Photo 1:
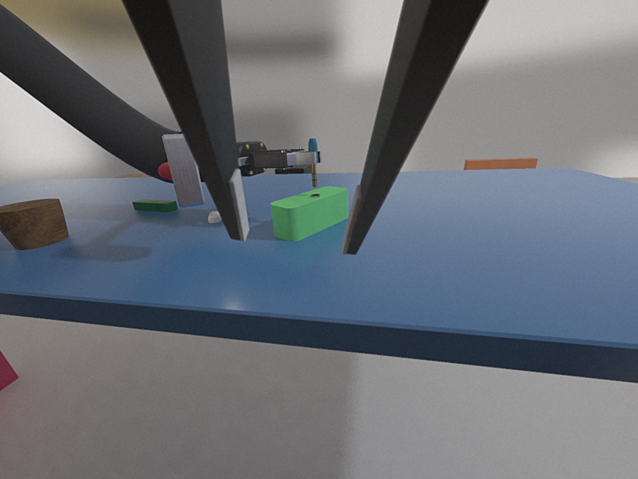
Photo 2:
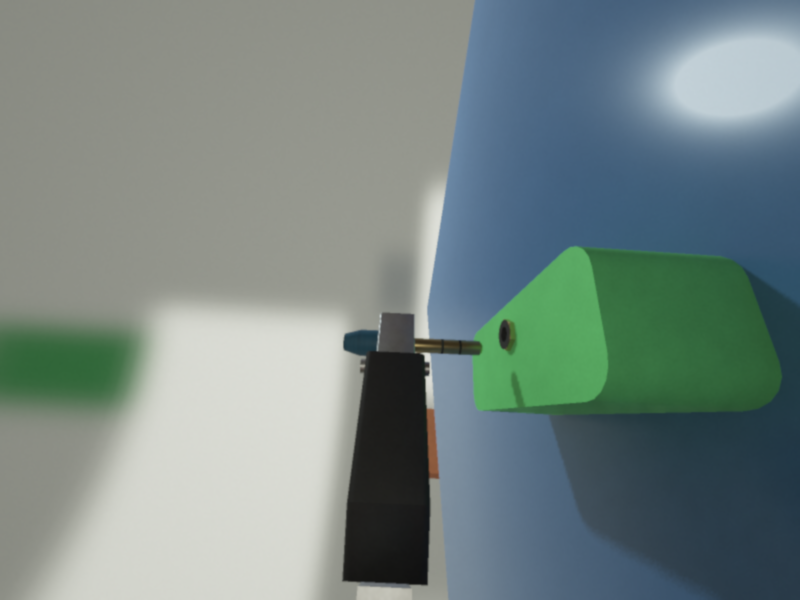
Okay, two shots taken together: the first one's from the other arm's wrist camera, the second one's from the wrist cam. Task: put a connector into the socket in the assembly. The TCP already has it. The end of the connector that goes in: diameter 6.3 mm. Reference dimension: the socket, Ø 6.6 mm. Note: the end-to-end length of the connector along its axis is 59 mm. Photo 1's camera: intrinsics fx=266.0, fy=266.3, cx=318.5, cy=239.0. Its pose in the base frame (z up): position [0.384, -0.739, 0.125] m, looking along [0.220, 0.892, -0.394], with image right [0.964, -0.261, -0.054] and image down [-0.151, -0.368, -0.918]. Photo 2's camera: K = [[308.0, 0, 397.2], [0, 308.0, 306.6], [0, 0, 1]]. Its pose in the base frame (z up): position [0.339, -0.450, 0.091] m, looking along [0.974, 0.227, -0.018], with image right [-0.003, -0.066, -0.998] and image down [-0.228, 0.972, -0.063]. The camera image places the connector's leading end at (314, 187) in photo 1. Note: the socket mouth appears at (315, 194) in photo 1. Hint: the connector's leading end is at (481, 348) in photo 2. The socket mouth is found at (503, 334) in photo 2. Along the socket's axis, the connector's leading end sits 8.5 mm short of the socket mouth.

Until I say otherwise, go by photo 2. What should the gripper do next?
Move the connector 6.5 mm toward the top of the picture and 3.4 mm to the near side. Then guide it straight in.

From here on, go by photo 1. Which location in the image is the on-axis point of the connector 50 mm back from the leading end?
(312, 146)

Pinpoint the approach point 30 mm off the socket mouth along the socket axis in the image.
(314, 171)

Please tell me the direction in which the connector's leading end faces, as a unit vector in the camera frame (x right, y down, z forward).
[0.04, 0.93, 0.37]

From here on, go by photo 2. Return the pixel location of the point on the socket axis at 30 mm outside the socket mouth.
(433, 330)

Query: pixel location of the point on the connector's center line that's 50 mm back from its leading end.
(365, 342)

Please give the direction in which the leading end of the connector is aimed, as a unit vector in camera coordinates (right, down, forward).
[1.00, 0.05, 0.00]

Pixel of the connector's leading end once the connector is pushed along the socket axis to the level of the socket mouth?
(500, 349)

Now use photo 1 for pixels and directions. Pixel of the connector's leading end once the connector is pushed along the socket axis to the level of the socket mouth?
(315, 193)
